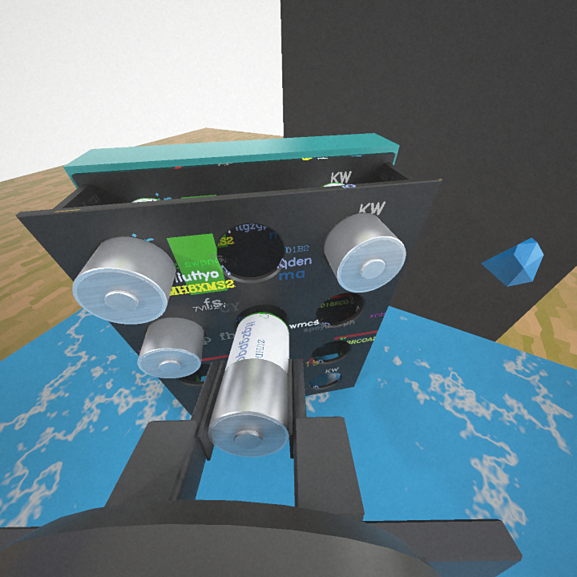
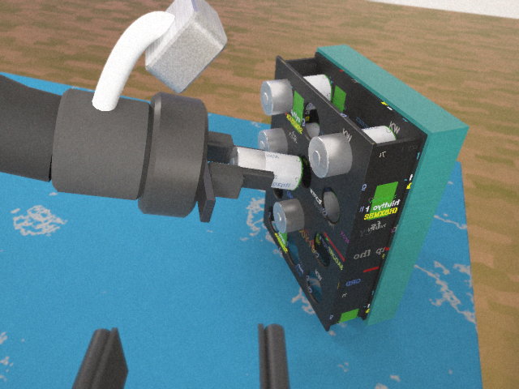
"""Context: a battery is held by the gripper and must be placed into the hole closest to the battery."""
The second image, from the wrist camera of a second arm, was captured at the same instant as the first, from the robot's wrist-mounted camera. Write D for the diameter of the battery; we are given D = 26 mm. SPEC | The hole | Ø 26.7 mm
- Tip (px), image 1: (263, 333)
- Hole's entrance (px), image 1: (261, 323)
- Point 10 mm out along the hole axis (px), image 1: (263, 339)
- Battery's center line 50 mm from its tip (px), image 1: (248, 437)
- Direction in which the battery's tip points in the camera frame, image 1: [0.00, -0.50, 0.87]
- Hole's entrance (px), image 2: (302, 171)
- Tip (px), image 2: (295, 173)
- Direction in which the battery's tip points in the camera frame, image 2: [0.94, 0.12, 0.31]
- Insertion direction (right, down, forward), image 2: [0.94, -0.18, 0.29]
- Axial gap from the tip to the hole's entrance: 6 mm
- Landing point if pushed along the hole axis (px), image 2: (302, 171)
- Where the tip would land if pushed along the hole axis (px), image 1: (261, 323)

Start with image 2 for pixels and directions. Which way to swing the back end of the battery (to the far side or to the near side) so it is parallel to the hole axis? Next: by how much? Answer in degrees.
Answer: Far side, 1 deg

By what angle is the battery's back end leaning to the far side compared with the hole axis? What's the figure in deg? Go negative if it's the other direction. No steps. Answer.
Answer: -1

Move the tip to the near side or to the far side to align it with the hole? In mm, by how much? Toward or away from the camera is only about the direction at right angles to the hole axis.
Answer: 0 mm

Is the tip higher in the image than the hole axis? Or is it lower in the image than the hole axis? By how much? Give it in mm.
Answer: 0 mm
